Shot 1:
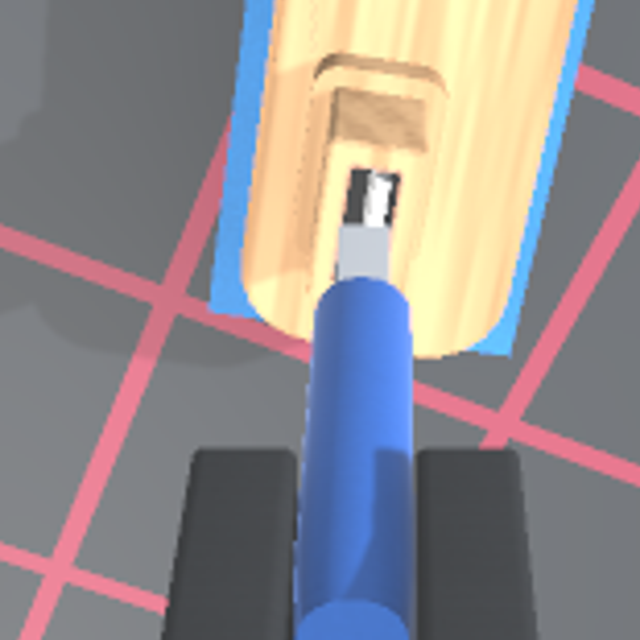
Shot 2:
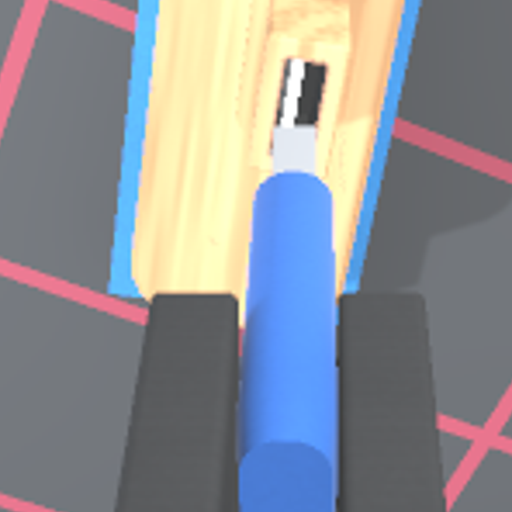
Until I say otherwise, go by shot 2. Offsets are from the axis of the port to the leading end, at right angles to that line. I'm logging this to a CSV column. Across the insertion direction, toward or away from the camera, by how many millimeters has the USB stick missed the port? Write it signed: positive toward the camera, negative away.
-1.2
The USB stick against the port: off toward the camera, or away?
away
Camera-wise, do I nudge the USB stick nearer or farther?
nearer
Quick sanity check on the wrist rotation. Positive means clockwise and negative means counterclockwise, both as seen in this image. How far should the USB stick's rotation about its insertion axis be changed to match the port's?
10°
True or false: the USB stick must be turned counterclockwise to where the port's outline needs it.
False
